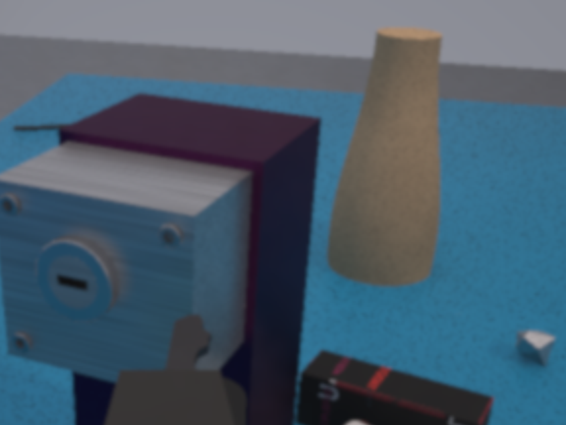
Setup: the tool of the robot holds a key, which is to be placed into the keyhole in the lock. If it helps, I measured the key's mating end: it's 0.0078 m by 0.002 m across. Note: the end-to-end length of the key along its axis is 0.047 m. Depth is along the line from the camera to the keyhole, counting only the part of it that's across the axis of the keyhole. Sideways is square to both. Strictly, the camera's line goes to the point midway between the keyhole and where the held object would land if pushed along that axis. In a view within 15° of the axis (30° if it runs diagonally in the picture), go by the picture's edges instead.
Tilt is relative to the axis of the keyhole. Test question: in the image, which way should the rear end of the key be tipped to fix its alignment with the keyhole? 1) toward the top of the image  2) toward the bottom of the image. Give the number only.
1
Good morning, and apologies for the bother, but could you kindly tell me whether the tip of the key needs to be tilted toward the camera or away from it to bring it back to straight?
Toward
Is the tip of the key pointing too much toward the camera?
No
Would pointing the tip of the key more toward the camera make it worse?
No
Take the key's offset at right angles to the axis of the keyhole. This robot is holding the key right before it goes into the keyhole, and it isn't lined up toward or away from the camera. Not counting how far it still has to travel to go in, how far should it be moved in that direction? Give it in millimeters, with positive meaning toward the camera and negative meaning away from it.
-33.6 mm
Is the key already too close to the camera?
Yes
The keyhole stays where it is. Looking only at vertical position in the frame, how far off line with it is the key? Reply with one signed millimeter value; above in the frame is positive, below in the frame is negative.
-23.7 mm
